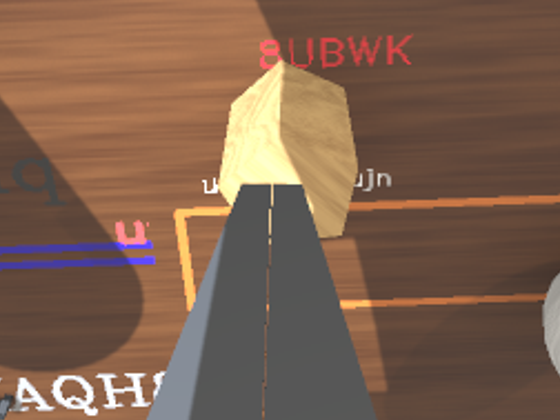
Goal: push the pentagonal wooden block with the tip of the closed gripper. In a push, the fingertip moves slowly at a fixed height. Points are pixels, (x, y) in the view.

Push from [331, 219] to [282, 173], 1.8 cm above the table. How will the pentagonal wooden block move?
It slides, and turns clockwise by about 10° (seen from above).
